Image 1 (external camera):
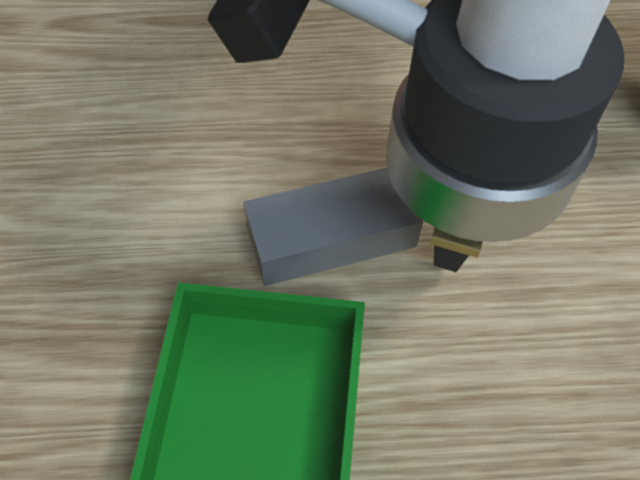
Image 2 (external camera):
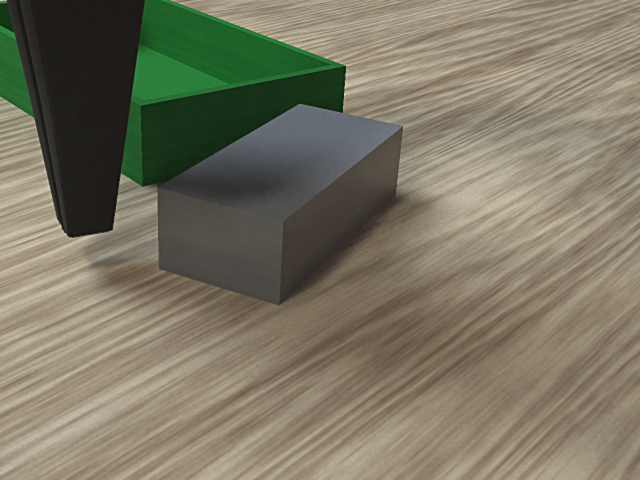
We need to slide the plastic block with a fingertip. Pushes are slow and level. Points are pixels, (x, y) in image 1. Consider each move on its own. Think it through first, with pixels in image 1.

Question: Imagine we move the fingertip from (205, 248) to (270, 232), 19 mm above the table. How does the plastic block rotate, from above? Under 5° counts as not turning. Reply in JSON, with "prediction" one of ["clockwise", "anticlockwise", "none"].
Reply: Center of mass: (331, 224)
Looking along the push, its line passes 1 mm left of the center of mass.
That leaves almost no lever to turn it.
Answer: {"prediction": "none"}

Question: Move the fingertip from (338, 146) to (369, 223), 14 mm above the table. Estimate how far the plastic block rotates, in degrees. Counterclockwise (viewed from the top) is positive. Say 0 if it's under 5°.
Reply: Center of mass: (331, 224)
Looking along the push, its line passes 20 mm left of the center of mass.
Pushing on the left turns it clockwise.
Answer: -37

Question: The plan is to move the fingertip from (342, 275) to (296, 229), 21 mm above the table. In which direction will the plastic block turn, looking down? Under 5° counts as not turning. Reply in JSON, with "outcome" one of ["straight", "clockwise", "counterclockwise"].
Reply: Center of mass: (331, 224)
Looking along the push, its line passes 20 mm left of the center of mass.
Pushing on the left turns it clockwise.
Answer: {"outcome": "clockwise"}

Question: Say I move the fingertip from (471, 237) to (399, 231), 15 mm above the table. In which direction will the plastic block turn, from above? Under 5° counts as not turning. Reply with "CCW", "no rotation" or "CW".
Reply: Center of mass: (331, 224)
Looking along the push, its line passes 1 mm left of the center of mass.
That leaves almost no lever to turn it.
Answer: no rotation

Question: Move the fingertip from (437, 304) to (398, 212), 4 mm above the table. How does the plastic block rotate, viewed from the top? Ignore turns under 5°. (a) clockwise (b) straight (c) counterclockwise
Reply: Center of mass: (331, 224)
Looking along the push, its line passes 41 mm right of the center of mass.
Pushing on the right turns it counterclockwise.
Answer: c

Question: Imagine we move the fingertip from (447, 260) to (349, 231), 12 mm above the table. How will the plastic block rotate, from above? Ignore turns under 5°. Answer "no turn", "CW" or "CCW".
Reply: Center of mass: (331, 224)
The line of the push goes through the center of mass.
The fingertip meets that side 54° from head-on, so it slides along it, and the force ends up right of the center of mass.
That turns it counterclockwise.
Answer: CCW
